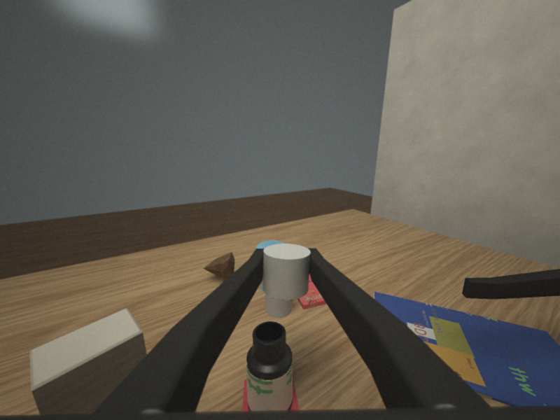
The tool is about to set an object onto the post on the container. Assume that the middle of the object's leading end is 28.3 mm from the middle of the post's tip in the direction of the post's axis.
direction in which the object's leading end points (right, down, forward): [-0.03, 0.99, 0.13]
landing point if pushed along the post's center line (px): [285, 332]
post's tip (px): [269, 331]
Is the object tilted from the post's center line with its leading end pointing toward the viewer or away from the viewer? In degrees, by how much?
0°
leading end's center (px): [285, 287]
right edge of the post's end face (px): [285, 331]
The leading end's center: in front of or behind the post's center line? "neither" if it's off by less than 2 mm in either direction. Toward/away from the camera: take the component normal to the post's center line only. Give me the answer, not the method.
neither
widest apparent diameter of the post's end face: 33 px
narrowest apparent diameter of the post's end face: 23 px
